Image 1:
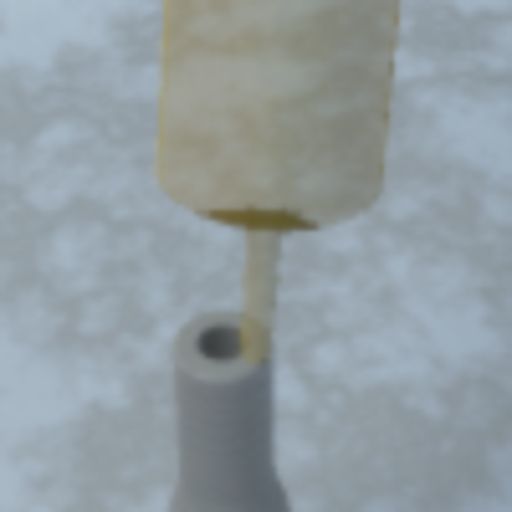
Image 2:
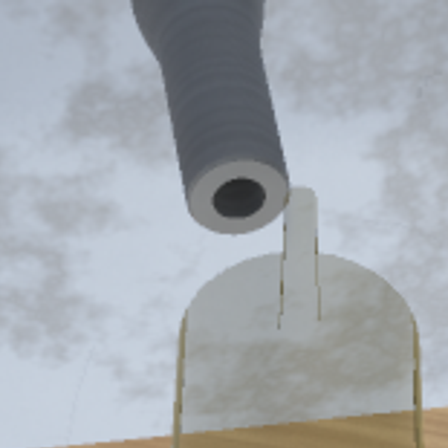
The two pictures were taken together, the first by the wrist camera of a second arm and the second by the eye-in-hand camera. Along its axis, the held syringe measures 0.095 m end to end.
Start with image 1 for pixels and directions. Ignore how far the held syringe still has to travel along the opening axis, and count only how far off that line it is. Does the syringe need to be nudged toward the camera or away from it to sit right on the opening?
Away from it

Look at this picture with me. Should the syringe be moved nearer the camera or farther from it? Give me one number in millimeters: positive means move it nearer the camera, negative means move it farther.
-5.3 mm

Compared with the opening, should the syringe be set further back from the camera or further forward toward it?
Further back

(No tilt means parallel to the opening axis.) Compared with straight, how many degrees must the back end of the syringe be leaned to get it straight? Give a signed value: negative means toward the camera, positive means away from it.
-12°

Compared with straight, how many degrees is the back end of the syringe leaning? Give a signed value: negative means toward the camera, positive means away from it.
+12°

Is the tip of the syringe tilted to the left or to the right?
The tip is tilted to the left.

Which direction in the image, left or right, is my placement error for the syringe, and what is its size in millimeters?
Right, 3.5 mm

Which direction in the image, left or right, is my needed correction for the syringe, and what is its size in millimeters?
Left, 3.5 mm
